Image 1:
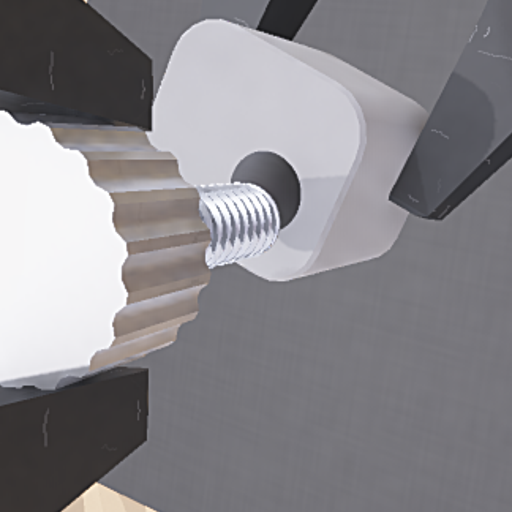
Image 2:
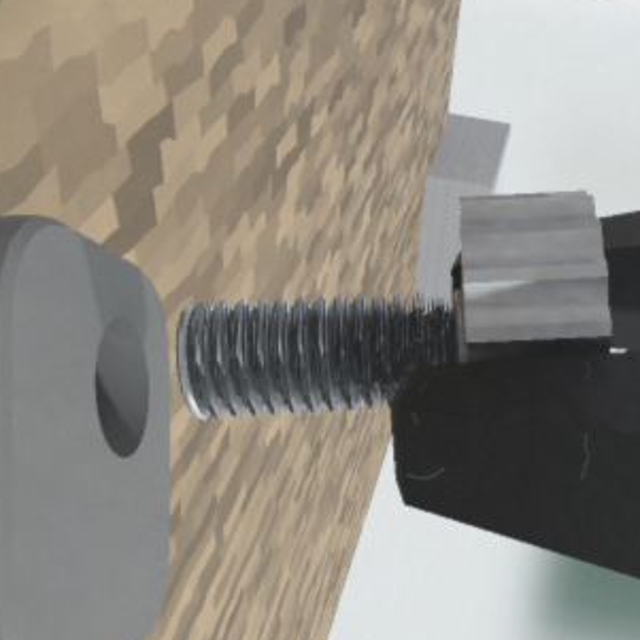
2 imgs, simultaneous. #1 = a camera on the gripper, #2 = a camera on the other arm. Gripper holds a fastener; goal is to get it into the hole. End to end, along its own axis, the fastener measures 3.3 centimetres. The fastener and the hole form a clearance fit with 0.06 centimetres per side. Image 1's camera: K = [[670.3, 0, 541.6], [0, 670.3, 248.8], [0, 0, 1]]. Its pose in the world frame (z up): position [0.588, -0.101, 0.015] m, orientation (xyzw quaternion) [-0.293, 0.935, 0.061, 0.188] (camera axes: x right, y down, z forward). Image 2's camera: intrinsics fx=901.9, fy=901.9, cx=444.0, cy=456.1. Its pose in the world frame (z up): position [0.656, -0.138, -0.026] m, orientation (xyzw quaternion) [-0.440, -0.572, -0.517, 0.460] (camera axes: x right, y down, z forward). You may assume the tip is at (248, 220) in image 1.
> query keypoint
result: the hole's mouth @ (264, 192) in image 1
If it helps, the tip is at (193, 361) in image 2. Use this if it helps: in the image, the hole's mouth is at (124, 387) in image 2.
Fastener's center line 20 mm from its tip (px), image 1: (125, 238)
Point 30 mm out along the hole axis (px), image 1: (62, 200)
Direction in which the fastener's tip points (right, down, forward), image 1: [0.20, -0.14, 0.97]
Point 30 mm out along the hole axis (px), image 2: (500, 386)
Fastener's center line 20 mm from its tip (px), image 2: (434, 350)
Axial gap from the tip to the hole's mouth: 4.7 mm
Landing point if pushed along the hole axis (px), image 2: (136, 361)
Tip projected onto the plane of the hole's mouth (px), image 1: (271, 217)
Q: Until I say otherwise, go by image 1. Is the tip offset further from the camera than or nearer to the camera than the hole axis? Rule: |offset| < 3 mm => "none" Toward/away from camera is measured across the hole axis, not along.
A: none
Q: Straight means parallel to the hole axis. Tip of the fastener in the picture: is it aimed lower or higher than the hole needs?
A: higher
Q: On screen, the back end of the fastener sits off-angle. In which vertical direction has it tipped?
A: Down
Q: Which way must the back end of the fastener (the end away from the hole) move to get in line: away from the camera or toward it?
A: Away from the camera
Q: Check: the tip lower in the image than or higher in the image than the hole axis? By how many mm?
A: 3.6 mm lower
